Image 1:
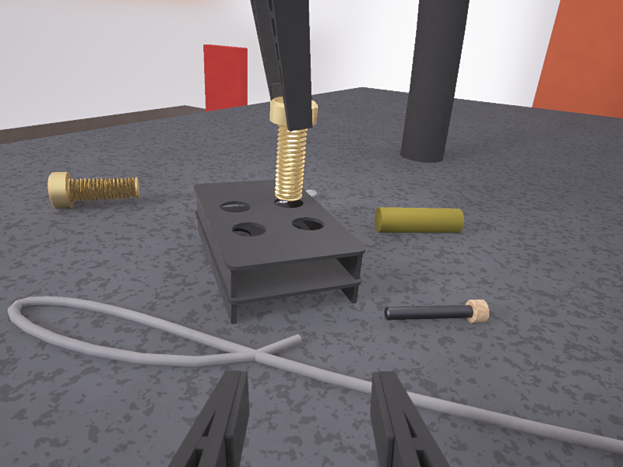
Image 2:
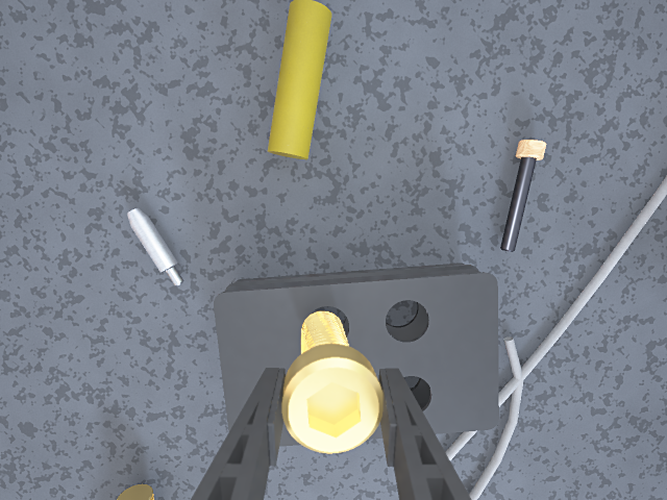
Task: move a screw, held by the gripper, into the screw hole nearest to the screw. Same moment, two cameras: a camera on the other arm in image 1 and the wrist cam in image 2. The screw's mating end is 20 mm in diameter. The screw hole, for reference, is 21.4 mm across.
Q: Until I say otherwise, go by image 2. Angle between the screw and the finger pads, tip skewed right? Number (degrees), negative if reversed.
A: -5
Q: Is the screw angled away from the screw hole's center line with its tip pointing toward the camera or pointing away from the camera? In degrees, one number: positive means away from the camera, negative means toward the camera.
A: 0
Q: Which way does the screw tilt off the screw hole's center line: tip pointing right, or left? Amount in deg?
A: 3° left
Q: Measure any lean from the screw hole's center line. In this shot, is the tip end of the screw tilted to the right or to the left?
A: It's tilted to the left.
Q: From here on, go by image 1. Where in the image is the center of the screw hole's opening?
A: (288, 202)
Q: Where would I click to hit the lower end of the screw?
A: (288, 196)
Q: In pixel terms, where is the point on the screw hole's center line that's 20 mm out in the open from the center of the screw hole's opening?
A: (290, 176)
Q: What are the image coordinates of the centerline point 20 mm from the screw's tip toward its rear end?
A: (290, 170)
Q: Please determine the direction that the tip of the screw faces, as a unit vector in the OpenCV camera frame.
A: [-0.08, 0.88, 0.47]
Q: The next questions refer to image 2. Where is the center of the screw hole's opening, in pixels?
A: (327, 327)
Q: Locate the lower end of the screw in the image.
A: (322, 330)
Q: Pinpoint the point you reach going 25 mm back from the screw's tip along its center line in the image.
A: (325, 351)
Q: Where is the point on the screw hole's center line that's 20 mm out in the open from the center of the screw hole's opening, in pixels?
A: (327, 343)
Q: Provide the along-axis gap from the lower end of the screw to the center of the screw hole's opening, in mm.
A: 4
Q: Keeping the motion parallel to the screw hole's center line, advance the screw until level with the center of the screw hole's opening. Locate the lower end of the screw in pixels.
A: (322, 327)
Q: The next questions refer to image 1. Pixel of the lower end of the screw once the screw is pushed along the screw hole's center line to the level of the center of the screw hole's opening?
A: (288, 201)
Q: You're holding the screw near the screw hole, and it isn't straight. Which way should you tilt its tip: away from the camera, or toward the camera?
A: toward
